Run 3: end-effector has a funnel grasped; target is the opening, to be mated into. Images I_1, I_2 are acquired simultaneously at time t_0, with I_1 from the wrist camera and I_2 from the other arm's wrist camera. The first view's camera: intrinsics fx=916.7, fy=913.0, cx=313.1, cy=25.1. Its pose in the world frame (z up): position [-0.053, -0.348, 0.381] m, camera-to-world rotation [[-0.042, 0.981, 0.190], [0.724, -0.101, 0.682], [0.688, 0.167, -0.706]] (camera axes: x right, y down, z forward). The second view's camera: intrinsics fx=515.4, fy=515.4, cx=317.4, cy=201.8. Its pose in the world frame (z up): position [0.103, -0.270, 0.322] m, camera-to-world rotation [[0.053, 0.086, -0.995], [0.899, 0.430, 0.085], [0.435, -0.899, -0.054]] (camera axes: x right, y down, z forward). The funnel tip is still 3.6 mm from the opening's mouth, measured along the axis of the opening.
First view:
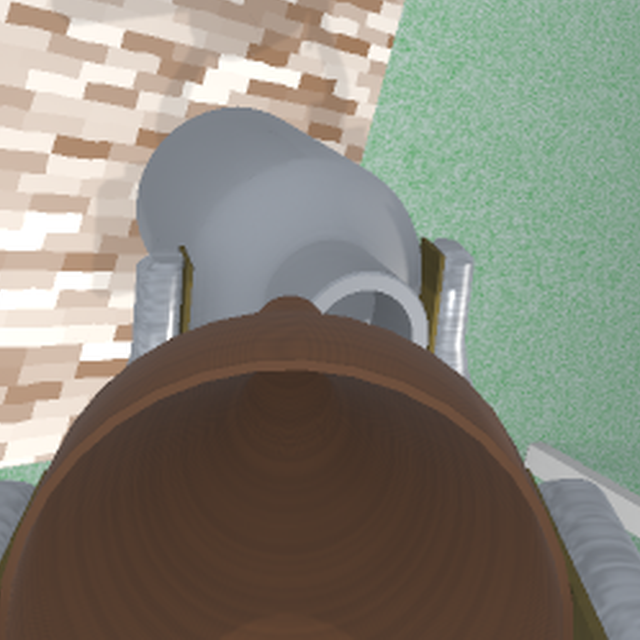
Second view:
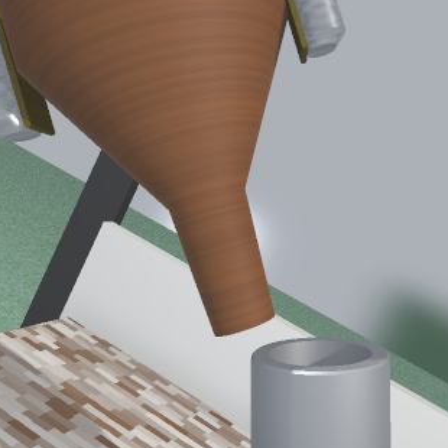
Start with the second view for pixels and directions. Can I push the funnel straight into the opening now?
No. Swing the funnel's back end 17° right, pivoting on its tip. Move the funnel 12.7 mm right and 5.2 mm closer to the camera. Then guide it straight in.

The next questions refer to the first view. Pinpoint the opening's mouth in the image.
(362, 344)

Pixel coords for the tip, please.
(289, 331)

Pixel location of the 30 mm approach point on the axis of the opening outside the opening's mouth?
(451, 441)

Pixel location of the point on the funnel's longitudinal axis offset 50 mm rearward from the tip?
(287, 555)

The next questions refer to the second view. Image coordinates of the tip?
(245, 324)

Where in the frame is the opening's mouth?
(320, 352)

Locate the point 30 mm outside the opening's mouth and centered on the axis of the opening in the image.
(320, 170)

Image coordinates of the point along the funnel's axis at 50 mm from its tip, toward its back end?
(162, 49)

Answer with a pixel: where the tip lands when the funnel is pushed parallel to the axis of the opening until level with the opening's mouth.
(244, 346)

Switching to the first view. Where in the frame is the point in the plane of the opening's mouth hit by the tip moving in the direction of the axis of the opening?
(282, 322)

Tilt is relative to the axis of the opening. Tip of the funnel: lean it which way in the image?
Left

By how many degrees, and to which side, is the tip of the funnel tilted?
17° to the right
